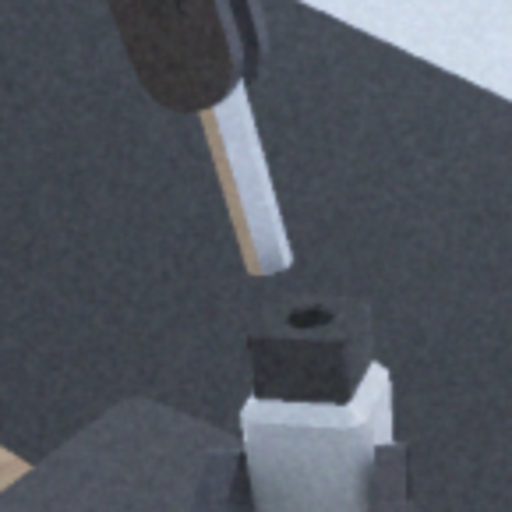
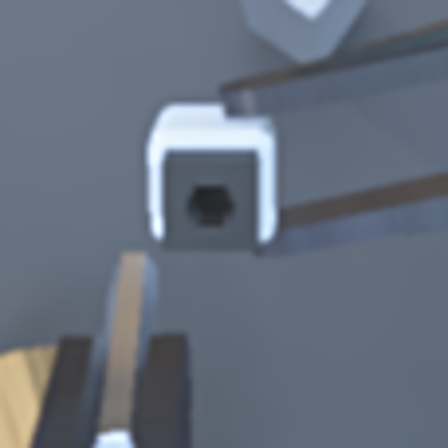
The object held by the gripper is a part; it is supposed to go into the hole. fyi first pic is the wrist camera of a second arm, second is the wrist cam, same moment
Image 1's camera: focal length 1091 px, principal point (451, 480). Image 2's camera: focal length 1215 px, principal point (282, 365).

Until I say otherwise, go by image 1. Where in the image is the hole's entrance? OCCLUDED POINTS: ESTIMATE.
(309, 316)
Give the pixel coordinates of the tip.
(271, 269)
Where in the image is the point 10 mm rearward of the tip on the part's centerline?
(243, 174)
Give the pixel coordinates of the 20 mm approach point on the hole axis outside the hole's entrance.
(288, 103)
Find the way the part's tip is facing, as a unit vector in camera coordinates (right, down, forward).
[0.19, 0.83, 0.52]
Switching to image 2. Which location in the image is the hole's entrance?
(210, 207)
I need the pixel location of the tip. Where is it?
(135, 270)
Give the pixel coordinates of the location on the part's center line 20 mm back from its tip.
(124, 371)
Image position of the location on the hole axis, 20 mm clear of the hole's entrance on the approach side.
(203, 266)
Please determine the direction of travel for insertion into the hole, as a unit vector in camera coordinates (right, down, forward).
[-0.02, -0.38, 0.92]
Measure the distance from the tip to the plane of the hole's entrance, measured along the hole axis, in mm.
1.4
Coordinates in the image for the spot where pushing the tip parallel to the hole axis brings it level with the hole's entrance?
(136, 265)
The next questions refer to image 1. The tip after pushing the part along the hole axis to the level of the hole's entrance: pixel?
(272, 282)
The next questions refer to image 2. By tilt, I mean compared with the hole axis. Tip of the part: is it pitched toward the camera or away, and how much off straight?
Toward, 8.7°
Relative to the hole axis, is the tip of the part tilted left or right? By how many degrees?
3.7 degrees left
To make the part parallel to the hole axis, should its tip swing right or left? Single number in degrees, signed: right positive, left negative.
3.7
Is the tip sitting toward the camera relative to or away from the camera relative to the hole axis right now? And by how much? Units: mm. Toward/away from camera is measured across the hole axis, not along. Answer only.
7.9 mm away
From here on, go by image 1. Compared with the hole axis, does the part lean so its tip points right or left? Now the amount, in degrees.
9.3 degrees right
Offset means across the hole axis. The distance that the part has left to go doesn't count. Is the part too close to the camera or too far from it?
Too far
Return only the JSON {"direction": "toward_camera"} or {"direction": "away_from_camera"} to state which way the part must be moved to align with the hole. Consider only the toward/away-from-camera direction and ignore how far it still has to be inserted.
{"direction": "toward_camera"}
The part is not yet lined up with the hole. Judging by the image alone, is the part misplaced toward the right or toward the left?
Toward the left
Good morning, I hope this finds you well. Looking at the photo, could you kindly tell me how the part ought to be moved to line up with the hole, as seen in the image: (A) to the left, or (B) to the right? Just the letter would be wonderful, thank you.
B
